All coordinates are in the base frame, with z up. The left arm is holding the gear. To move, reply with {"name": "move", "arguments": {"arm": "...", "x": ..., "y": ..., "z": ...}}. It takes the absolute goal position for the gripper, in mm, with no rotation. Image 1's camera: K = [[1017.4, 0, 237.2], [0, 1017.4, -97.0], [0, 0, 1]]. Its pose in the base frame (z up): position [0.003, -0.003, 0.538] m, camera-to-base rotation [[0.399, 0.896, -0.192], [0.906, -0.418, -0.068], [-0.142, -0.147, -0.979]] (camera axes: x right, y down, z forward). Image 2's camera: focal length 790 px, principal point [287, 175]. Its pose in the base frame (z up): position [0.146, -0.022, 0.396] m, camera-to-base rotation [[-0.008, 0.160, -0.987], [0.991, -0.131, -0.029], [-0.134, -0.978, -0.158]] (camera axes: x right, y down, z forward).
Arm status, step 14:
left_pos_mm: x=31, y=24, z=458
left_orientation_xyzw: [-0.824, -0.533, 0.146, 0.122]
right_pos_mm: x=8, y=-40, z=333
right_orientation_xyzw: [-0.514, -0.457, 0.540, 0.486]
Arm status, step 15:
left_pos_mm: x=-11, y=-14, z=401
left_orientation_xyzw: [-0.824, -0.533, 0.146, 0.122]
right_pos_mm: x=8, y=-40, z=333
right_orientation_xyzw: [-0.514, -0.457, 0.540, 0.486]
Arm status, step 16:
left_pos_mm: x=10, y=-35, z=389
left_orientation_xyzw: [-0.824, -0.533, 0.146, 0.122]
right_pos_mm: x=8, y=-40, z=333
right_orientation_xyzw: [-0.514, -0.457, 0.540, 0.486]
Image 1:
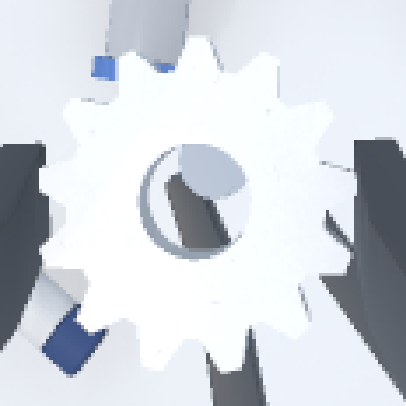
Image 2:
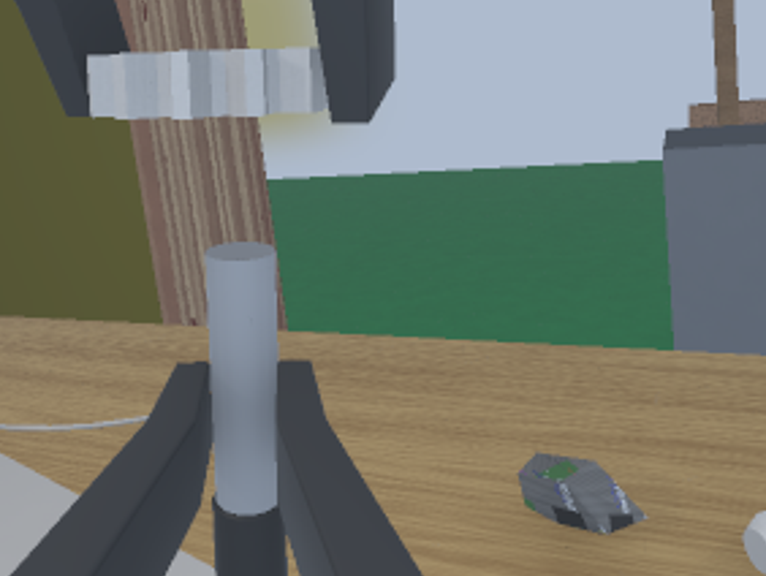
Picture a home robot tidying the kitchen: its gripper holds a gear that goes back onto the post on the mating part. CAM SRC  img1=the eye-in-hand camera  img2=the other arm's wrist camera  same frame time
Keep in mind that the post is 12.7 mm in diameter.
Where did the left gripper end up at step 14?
x=31, y=24, z=458
